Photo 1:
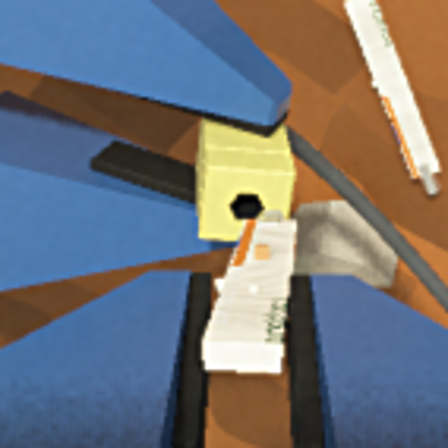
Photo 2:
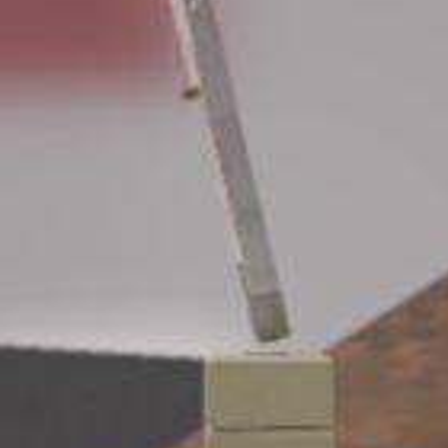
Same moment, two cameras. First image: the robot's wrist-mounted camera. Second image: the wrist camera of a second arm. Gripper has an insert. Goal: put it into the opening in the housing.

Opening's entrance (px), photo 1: [246, 207]
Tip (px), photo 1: [272, 221]
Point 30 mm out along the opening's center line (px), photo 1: [263, 333]
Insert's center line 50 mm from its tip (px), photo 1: [243, 350]
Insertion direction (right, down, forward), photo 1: [-0.02, -0.42, 0.91]
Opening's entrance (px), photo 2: [265, 354]
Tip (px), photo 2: [273, 338]
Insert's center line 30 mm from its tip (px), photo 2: [196, 21]
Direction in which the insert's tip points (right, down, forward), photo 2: [0.24, 0.94, 0.23]
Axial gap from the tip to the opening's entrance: 1.4 mm
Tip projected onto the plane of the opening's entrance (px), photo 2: [273, 353]
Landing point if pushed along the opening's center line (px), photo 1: [272, 216]

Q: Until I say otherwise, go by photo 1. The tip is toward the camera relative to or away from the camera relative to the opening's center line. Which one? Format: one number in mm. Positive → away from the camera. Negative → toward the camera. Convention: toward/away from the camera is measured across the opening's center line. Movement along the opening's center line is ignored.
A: 1.9

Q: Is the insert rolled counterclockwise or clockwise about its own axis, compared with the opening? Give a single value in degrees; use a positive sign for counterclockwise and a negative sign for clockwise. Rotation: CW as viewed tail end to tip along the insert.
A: 6

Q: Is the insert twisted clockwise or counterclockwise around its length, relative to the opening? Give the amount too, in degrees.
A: Counterclockwise, 6°

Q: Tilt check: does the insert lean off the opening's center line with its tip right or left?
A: Right

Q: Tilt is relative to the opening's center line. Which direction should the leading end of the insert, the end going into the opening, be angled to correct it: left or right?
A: left

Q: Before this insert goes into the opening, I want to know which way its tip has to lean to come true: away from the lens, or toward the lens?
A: Toward the lens

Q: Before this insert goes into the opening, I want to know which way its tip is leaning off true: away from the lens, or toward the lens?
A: Away from the lens
